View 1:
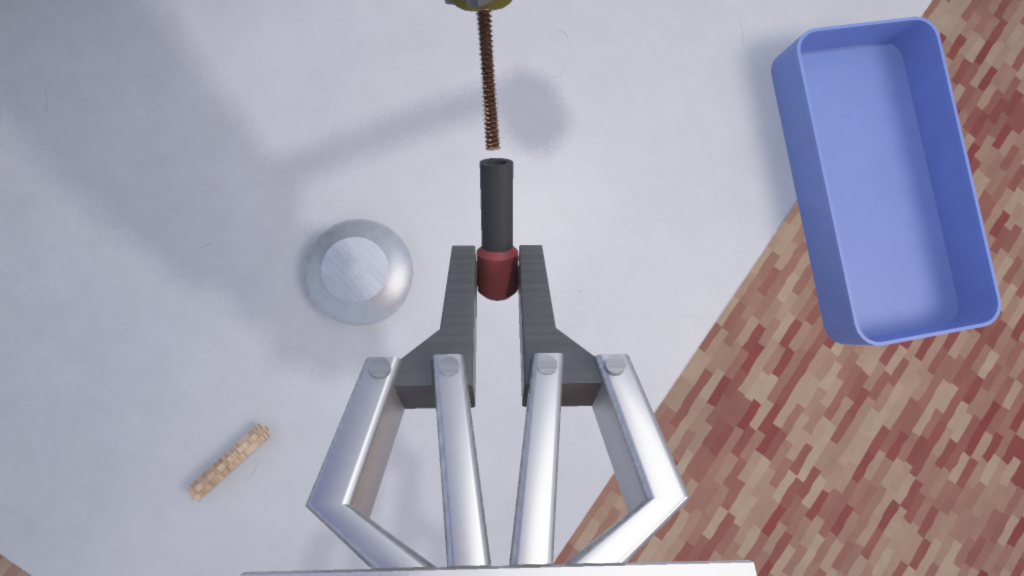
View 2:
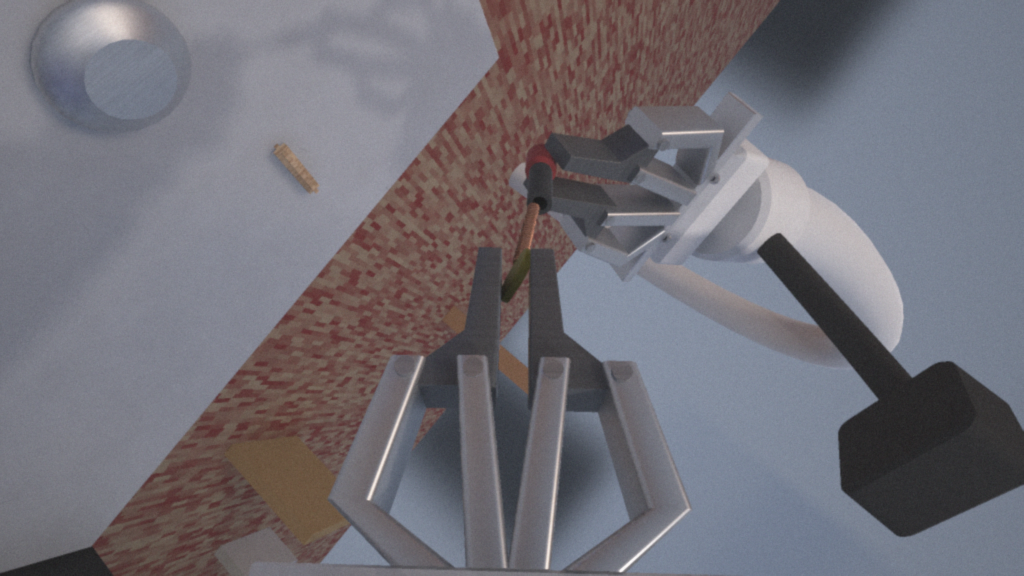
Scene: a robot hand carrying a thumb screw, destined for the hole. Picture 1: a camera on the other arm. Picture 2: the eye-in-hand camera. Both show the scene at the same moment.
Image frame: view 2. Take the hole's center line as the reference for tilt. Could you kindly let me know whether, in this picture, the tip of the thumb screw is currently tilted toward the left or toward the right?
The tip is tilted toward the right.
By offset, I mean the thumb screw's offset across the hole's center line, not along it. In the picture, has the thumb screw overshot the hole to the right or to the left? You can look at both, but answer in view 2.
It has overshot to the left.
